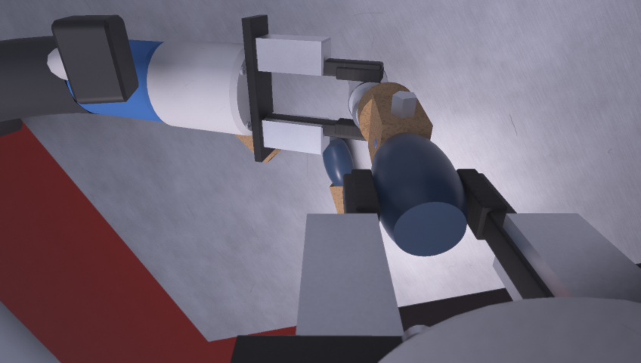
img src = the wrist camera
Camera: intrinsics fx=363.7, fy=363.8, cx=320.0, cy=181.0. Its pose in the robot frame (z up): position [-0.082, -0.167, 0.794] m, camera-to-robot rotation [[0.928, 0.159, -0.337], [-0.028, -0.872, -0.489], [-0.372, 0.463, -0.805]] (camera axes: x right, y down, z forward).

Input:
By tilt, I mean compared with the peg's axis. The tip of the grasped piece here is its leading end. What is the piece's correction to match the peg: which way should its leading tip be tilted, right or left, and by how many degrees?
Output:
Right, 3 degrees
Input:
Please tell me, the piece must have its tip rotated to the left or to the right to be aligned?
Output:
To the right.
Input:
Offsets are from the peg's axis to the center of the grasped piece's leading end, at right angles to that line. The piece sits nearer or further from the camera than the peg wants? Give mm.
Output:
Nearer, 5.4 mm.
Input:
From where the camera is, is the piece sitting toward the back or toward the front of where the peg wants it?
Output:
front
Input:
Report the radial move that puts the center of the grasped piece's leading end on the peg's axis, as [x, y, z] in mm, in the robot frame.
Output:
[-5.9, -6.9, 1.8]
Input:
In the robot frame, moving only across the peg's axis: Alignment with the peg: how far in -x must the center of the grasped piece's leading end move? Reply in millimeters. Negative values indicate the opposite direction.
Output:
5.9
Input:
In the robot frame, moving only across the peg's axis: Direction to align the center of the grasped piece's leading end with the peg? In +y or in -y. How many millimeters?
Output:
6.9 mm -y
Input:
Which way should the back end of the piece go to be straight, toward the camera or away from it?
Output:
Toward the camera, by 5°.
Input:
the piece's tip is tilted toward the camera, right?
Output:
yes
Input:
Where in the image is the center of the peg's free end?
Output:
(372, 115)
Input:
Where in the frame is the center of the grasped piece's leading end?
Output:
(386, 110)
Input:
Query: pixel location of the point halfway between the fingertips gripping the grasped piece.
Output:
(411, 183)
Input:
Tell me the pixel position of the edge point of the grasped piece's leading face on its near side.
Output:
(381, 82)
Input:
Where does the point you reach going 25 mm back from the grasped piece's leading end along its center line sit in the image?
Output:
(394, 132)
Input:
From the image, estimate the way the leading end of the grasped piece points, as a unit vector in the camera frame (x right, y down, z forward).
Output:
[0.01, -0.56, 0.83]
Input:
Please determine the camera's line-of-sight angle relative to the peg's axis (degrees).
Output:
19
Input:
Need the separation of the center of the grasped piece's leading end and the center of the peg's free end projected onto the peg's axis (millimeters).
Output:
13.0
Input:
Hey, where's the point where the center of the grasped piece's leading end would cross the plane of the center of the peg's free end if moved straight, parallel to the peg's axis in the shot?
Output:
(384, 102)
